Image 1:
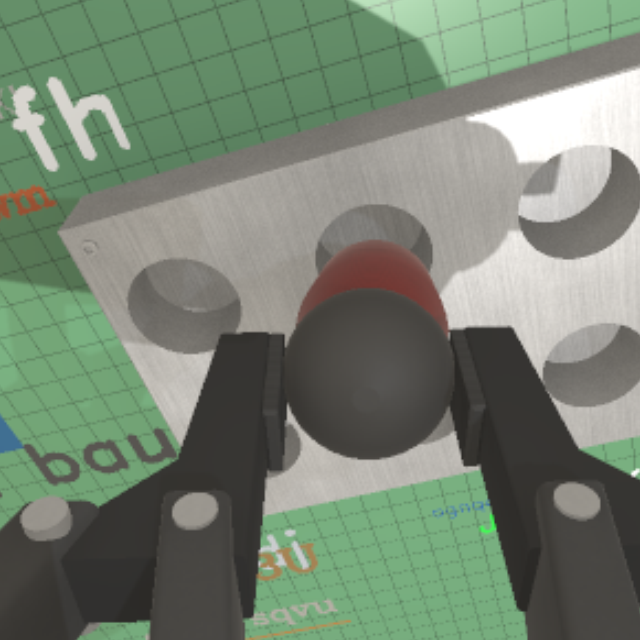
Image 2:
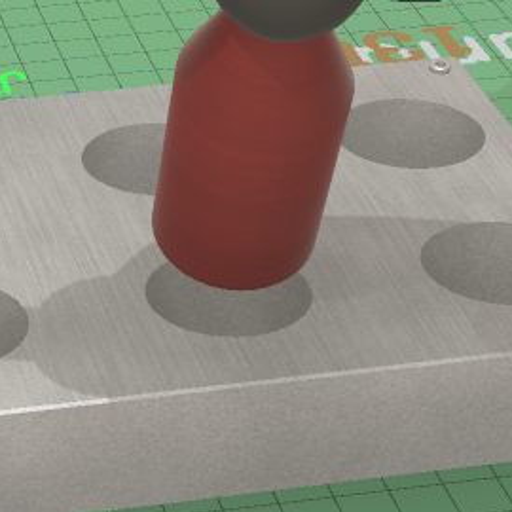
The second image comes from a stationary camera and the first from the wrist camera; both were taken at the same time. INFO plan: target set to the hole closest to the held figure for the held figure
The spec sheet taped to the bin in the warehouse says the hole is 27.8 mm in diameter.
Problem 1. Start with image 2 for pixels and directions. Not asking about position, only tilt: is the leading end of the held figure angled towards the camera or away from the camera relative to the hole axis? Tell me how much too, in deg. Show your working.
If it were straight, the held figure would be seen about 61° from end-on
It's seen about 40° from end-on
Its rear end leans 61 - 40 = 21° towards the camera, so its leading end points away from the camera
So: 21° away
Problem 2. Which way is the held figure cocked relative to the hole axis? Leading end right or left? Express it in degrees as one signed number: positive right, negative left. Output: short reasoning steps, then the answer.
Leading end at (233, 226)
30 mm back along its center line: (259, 103)
If it were straight, that would be at (244, 59)
The difference has a component of 17.7 px right
At about 6.44 px/mm, that's 17.7 / 6.44 = 2.7 mm
Its rear end leans asin(2.7 / 30) = 5° that way, so its leading end points left
So: -5
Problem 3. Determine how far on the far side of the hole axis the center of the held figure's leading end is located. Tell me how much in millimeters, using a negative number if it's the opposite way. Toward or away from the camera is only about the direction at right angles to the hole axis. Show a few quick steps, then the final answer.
Image 2: leading end at (233, 226), hole at (228, 292)
Image 1: leading end at (374, 299), hole at (374, 258)
Let g be the gap along the axis, d the offset away from image 2's camera, and s the offset to the right in image 2
s ≈ 0.2 mm
In image 2 it looks 11.0 mm out along the axis: 0.86 g + 0.52 d = 11.0
In image 1 it looks 9.3 mm out along the axis: 0.47 g + 0.87 d - 0.15 s = 9.3
Solving: g = 9.4 mm, d = 5.7 mm
So: 5.7
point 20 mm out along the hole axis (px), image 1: (379, 303)
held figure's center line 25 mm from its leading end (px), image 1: (372, 321)
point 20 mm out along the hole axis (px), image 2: (235, 185)
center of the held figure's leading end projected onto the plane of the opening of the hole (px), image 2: (230, 275)
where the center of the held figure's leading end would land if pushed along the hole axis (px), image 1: (372, 279)
